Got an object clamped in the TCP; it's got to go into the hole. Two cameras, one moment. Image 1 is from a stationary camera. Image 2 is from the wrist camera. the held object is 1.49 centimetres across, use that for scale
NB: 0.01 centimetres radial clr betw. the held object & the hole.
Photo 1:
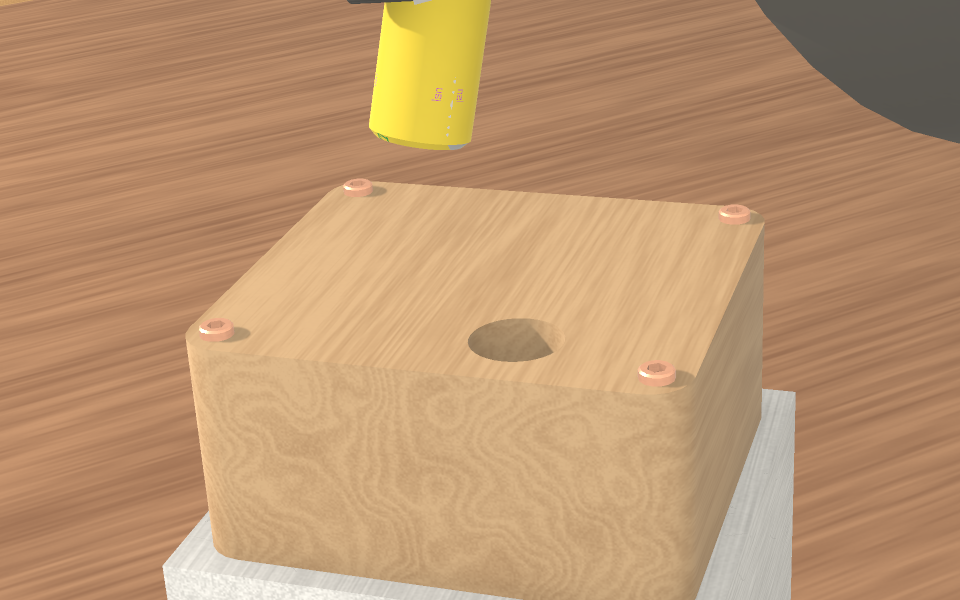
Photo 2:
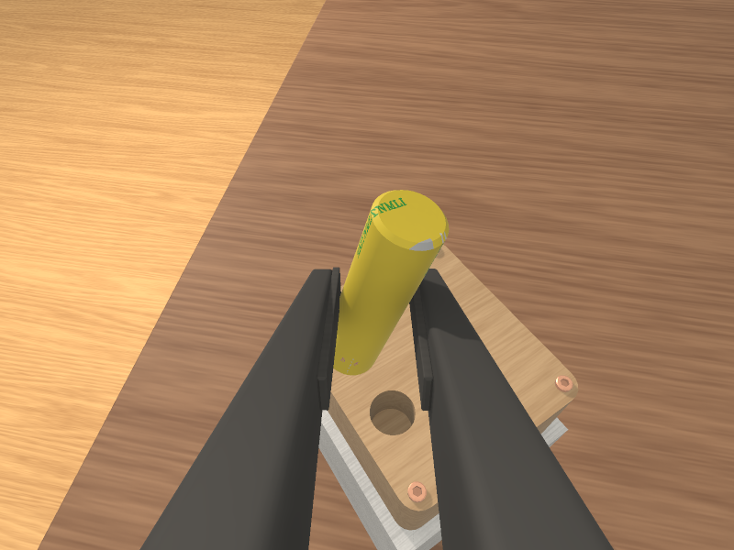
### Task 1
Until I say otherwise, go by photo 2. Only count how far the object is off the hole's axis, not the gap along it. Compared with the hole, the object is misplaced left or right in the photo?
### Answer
Left

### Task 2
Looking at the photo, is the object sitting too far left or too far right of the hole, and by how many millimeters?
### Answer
Too far left, 12.6 mm

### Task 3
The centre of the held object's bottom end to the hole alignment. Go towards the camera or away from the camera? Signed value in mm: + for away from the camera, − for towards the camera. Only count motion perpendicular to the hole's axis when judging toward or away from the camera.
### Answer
-4.5

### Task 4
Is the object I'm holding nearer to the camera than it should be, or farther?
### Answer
It's farther than it should be.

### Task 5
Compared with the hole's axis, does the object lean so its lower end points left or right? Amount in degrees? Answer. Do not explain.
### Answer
15° left

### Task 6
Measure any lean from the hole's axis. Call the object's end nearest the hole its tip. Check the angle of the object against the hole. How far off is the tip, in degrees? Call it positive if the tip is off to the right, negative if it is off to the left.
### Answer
-15°

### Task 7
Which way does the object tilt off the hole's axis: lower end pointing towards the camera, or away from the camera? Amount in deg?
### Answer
0°
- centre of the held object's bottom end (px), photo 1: (419, 139)
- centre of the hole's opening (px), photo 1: (516, 339)
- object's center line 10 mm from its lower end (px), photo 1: (428, 71)
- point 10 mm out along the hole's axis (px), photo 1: (513, 280)
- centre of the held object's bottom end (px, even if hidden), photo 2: (349, 351)
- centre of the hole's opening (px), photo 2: (392, 412)
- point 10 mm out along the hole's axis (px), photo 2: (393, 400)
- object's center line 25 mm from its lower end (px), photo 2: (371, 302)
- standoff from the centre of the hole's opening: 35.1 mm
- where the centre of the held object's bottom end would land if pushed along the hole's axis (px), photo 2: (354, 399)
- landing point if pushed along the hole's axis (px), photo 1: (434, 356)
